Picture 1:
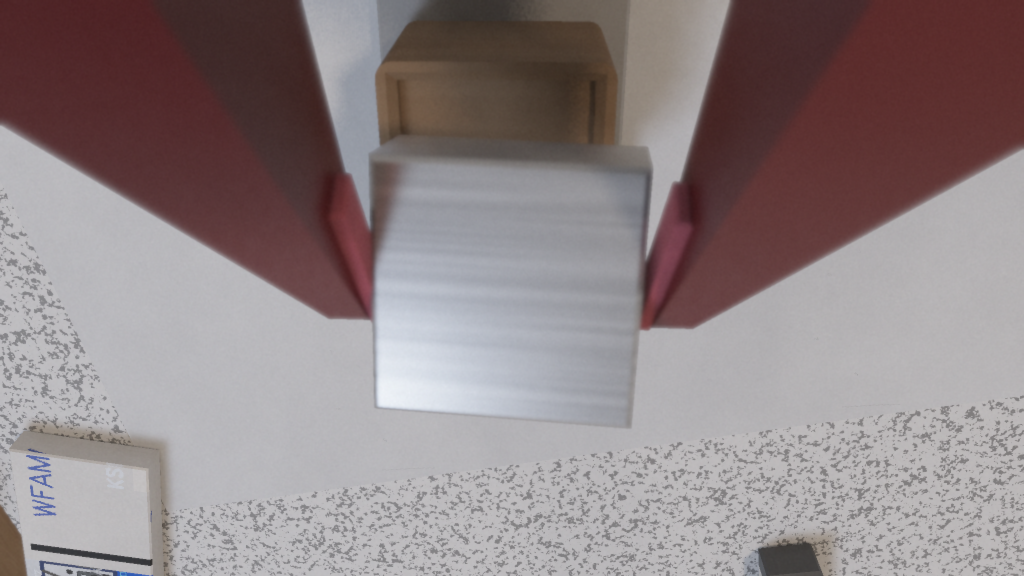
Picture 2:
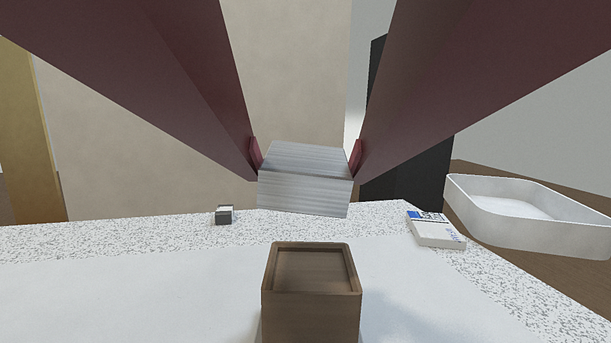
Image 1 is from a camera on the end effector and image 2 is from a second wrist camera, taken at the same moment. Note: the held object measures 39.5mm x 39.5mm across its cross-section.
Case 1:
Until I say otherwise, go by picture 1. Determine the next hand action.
Tilt the held object's tail end 6 degrees right and 10 degrees farther from the camera, pivoting on its leading end. Move the held object 5.1 mm left and 1.9 mm farther from the camera. Then guide it straight in.
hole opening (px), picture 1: [496, 177]
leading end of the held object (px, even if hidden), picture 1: [518, 258]
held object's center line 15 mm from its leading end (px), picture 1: [508, 286]
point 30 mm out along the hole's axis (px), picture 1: [490, 237]
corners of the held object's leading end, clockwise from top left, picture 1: [406, 139], [641, 151], [624, 371], [408, 355]
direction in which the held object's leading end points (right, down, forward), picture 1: [0.11, -0.31, 0.94]
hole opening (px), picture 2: [310, 263]
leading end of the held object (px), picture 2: [302, 193]
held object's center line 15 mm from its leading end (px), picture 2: [306, 166]
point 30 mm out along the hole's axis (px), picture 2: [312, 213]
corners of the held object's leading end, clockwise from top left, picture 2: [271, 173], [336, 181], [343, 218], [258, 209]
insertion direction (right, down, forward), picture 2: [-0.02, 0.97, 0.25]
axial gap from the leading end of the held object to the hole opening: 41.5 mm
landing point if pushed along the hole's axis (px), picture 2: [301, 265]
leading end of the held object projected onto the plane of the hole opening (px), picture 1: [521, 170]
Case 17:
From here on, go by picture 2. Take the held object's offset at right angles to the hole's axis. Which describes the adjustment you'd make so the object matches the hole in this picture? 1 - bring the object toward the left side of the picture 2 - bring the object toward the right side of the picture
2
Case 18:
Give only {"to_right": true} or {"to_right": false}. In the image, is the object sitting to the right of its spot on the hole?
{"to_right": false}
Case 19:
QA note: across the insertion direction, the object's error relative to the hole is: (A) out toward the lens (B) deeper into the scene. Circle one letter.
A
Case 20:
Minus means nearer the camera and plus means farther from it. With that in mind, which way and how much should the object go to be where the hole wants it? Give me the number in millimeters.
+1.7 mm
